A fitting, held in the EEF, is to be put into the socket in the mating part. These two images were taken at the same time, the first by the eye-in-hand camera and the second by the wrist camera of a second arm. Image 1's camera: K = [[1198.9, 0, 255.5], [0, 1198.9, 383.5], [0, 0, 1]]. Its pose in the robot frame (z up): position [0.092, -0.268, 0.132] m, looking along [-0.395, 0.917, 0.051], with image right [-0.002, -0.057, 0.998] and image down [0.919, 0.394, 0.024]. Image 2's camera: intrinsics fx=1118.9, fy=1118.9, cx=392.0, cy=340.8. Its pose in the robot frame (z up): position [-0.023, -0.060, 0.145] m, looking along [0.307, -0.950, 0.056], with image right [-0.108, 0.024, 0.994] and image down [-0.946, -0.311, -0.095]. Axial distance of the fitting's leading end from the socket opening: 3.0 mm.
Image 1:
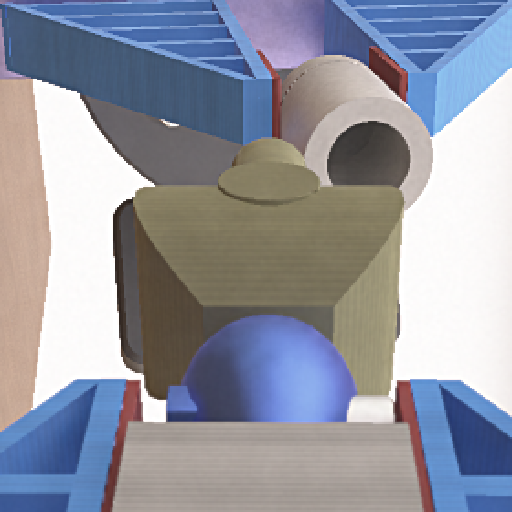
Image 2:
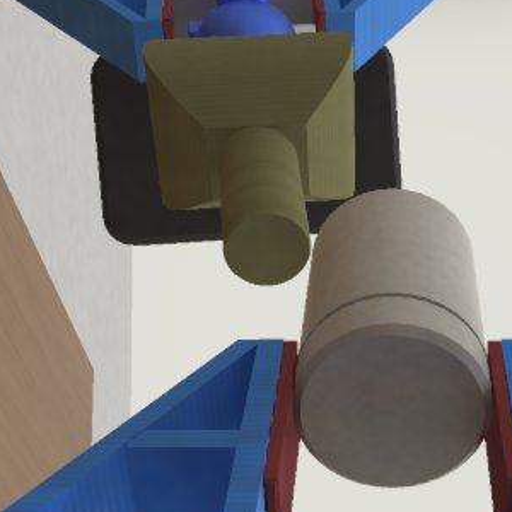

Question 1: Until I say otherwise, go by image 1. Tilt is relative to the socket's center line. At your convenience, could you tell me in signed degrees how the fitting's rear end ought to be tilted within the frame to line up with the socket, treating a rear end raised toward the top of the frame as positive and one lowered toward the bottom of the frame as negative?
+5°
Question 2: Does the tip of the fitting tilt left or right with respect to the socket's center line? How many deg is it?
Right, 8°
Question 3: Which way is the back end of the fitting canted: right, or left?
It's canted left.
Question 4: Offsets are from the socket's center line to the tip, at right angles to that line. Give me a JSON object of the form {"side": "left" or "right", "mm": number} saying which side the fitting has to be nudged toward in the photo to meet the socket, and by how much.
{"side": "right", "mm": 11.7}
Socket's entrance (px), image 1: x=368, y=162
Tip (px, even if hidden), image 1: x=268, y=173
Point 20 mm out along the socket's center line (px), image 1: x=413, y=219
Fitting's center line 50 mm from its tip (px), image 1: x=267, y=429
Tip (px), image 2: x=267, y=250
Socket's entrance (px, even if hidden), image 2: x=392, y=263
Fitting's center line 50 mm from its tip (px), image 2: x=246, y=47
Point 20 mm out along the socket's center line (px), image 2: x=392, y=176
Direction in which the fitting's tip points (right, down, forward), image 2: [0.14, 0.59, -0.79]
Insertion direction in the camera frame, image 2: [0.00, 0.52, -0.85]
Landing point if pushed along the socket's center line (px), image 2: x=264, y=265
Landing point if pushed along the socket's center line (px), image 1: x=265, y=165
